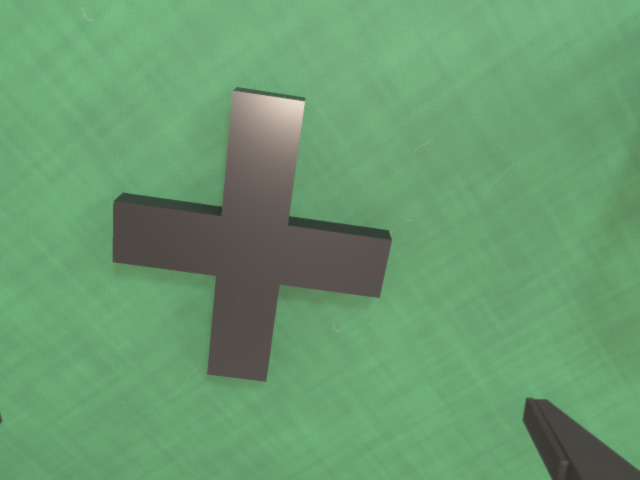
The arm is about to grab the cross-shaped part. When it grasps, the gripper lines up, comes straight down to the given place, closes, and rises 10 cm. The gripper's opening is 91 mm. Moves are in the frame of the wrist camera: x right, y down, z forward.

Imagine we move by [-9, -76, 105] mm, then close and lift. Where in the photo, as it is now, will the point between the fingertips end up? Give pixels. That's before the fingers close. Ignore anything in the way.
[268, 111]

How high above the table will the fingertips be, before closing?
6 mm

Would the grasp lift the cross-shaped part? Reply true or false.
true

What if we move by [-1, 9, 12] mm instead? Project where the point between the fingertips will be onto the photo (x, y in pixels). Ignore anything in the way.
[261, 434]

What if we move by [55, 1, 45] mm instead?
[497, 358]

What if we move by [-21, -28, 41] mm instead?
[194, 244]

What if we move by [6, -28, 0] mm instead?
[299, 245]
